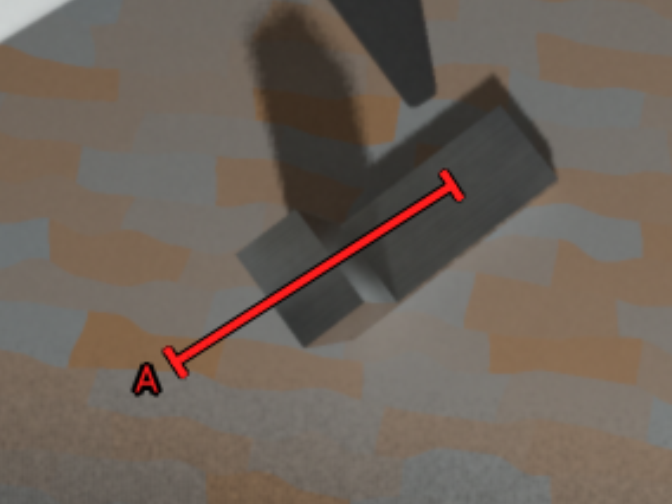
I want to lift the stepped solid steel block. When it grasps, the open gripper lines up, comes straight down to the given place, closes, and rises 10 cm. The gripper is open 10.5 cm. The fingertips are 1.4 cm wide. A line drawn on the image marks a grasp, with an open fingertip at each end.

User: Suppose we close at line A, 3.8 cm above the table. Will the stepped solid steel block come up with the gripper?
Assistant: Yes
